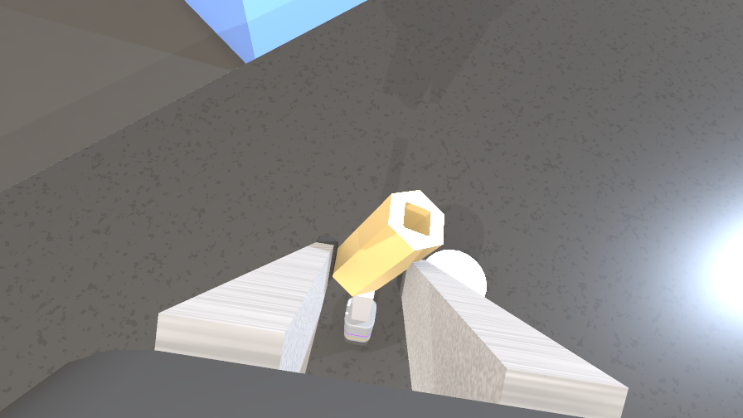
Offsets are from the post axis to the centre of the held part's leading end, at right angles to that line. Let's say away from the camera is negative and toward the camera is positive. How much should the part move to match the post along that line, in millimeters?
-1.9 mm
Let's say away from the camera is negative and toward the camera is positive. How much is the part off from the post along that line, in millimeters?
+1.9 mm
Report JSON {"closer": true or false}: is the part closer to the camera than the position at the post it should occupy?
{"closer": true}
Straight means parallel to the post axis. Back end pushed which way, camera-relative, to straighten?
Toward the camera.
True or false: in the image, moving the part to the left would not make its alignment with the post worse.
False
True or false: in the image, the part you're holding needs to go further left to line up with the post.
False
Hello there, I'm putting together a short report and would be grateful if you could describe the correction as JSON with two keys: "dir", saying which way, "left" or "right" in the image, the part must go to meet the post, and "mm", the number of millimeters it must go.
{"dir": "right", "mm": 4.8}
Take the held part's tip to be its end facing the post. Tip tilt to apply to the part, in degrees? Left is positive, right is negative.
-22°
